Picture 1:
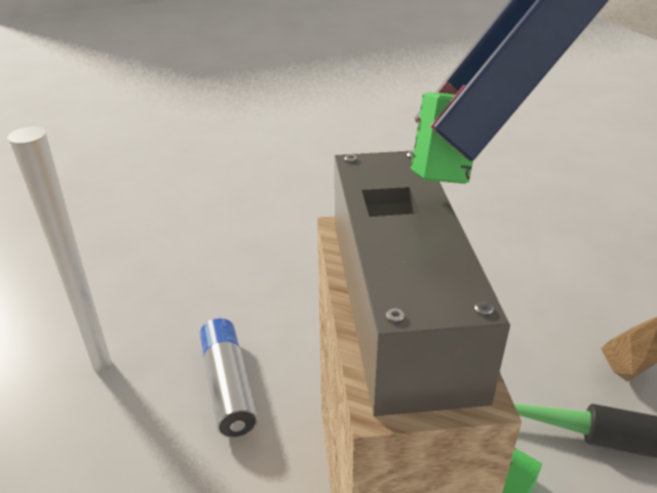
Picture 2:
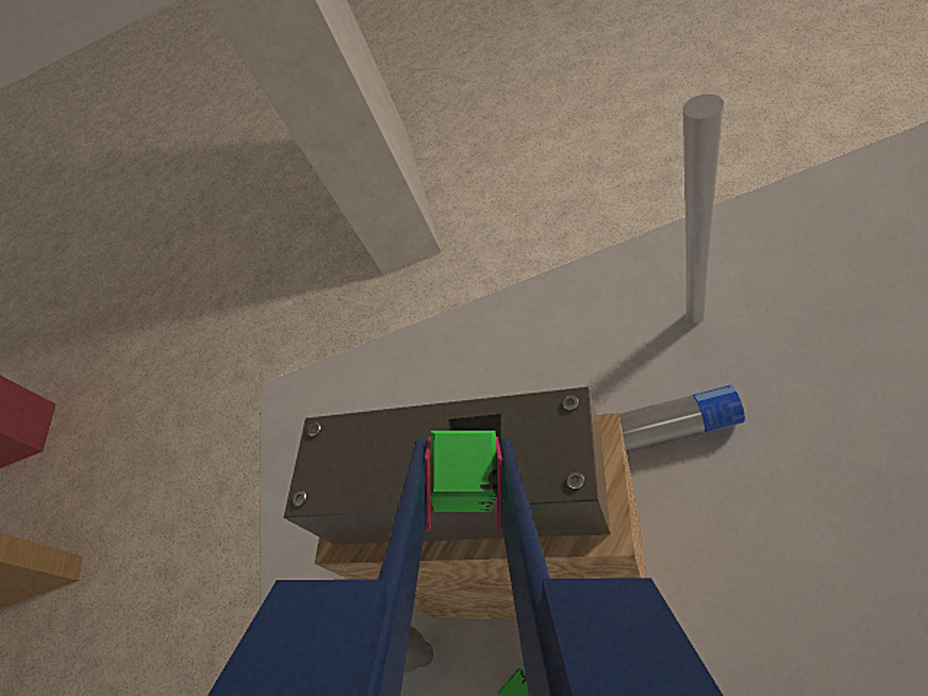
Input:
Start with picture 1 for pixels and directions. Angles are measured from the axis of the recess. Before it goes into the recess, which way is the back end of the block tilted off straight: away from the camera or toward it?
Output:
The back end is tilted 20° away from the camera.

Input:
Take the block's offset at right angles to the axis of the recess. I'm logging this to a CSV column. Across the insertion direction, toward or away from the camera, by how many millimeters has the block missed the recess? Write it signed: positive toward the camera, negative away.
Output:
-4.3

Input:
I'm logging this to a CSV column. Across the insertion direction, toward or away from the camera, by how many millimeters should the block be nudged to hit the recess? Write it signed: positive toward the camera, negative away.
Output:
4.3

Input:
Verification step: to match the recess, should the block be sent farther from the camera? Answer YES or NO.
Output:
NO

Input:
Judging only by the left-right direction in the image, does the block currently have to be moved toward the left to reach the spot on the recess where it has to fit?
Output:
Yes

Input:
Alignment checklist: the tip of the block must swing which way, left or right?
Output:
right
